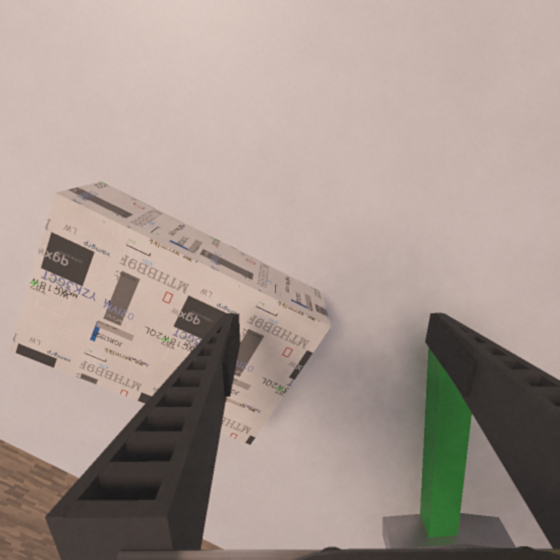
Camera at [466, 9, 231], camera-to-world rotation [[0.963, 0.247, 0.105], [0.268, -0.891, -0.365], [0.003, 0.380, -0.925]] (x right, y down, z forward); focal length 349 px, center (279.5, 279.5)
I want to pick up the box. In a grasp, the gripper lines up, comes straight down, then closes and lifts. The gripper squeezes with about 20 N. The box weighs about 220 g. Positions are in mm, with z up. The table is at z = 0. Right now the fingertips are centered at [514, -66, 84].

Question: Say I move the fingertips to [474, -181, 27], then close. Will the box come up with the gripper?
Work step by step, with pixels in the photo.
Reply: Open fingertips: [160, 406] and [281, 406]
Their height above the table: 27 mm
Way in: clear.
The fingers overlap it by 23 mm from their tips.
They meet a corner or a slope.
That's too steep for friction to hold.
Answer: No

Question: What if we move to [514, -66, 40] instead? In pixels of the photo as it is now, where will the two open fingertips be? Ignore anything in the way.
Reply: [247, 290] and [398, 290]

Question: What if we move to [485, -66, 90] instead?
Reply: [177, 319] and [373, 318]

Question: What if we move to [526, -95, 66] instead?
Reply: [250, 360] and [410, 360]

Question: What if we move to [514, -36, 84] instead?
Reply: [255, 271] and [455, 271]

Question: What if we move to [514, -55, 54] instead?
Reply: [249, 282] and [412, 282]

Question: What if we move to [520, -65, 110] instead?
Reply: [246, 360] and [463, 360]

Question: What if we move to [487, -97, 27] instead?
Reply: [198, 313] and [335, 313]

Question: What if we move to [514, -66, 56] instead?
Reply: [245, 301] and [406, 301]
